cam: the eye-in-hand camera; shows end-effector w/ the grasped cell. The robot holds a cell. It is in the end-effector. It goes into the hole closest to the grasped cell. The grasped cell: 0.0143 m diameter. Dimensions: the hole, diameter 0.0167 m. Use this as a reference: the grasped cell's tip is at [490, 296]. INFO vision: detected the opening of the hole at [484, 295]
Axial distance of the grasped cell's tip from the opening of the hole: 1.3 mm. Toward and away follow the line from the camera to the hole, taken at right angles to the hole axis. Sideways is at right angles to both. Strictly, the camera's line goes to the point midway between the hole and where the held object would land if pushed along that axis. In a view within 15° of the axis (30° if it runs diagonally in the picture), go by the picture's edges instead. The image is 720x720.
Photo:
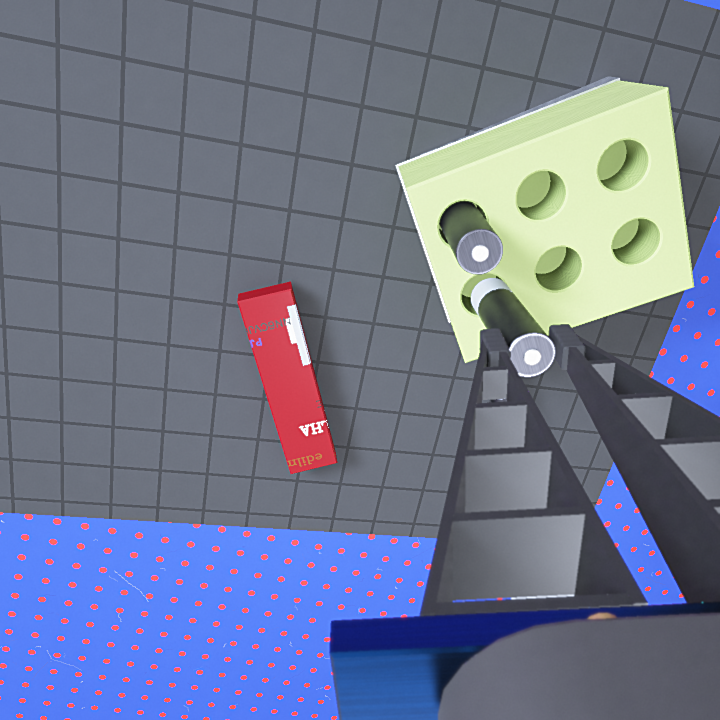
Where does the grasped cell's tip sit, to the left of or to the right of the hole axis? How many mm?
2 mm right
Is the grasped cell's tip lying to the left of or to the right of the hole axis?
right
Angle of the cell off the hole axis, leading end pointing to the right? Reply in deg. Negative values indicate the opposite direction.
-2
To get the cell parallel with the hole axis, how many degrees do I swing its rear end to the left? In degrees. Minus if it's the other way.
2
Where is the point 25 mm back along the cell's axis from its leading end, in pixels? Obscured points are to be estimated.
[508, 322]
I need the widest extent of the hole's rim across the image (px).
46
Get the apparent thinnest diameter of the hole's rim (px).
41
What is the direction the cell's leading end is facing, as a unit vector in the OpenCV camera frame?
[-0.05, -0.44, 0.90]
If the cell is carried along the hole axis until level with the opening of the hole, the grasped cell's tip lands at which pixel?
[489, 295]
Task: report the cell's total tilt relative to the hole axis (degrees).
2
